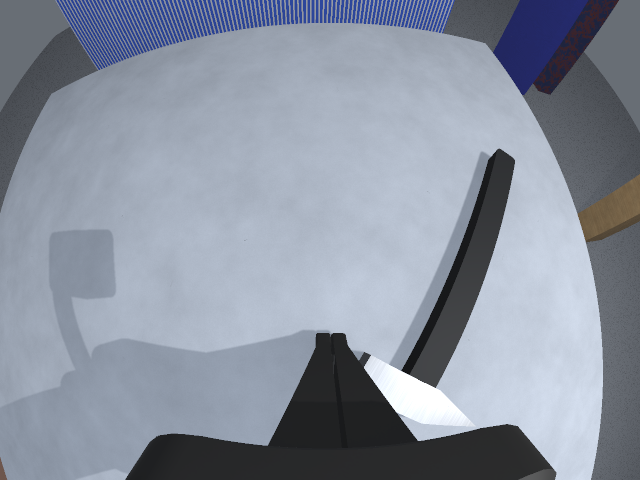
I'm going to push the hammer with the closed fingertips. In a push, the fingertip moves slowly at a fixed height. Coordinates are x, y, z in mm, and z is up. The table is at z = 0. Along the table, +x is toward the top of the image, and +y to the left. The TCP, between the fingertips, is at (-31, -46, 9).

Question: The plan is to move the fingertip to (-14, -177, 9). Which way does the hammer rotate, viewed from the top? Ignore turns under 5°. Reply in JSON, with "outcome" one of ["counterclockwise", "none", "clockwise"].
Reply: {"outcome": "clockwise"}

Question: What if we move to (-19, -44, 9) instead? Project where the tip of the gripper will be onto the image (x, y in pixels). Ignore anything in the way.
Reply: (327, 328)

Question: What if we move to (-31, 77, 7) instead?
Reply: (160, 335)
